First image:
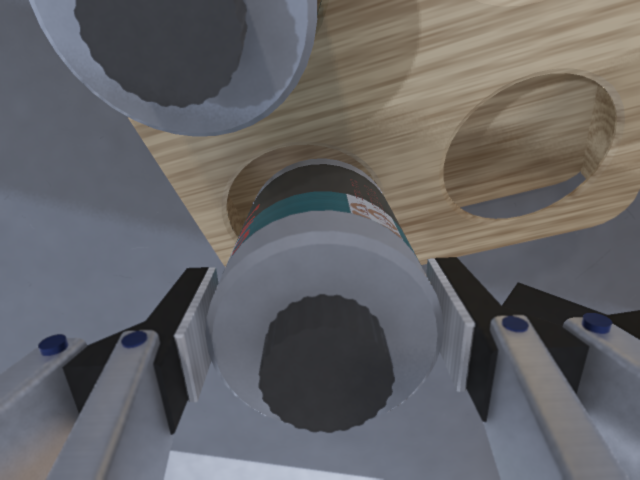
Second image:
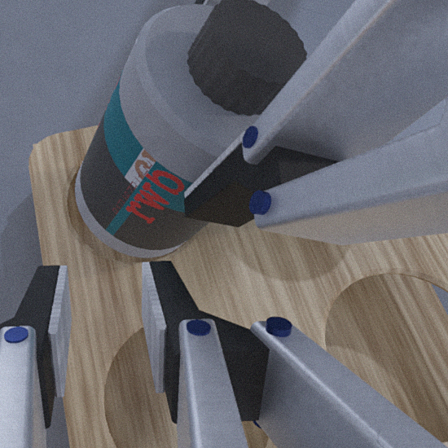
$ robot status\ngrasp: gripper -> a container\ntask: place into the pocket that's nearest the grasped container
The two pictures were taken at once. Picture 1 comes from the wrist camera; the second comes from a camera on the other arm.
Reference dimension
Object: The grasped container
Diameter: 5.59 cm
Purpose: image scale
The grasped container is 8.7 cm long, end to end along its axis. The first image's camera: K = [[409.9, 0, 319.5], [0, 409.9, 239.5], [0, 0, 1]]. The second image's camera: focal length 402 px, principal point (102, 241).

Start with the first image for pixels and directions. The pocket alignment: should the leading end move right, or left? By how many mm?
Left, 6.1 mm
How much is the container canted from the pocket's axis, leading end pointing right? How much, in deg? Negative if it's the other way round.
+1
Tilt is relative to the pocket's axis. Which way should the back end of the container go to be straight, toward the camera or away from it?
Away from the camera, by 20°.
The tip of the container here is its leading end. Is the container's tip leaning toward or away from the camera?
It's leaning away from the camera.
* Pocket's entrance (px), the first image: (304, 214)
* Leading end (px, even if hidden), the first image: (320, 227)
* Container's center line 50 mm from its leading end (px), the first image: (322, 290)
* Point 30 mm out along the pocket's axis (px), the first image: (306, 267)
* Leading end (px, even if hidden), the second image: (135, 199)
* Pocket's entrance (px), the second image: (134, 196)
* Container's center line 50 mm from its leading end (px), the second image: (189, 130)
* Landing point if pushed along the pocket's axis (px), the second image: (135, 208)
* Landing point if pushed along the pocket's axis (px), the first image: (319, 212)
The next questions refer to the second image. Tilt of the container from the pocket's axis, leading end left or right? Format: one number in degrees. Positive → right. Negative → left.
-20
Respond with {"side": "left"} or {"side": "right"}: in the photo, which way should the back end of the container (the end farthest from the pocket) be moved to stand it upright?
{"side": "left"}
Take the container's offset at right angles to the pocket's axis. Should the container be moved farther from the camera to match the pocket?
Yes
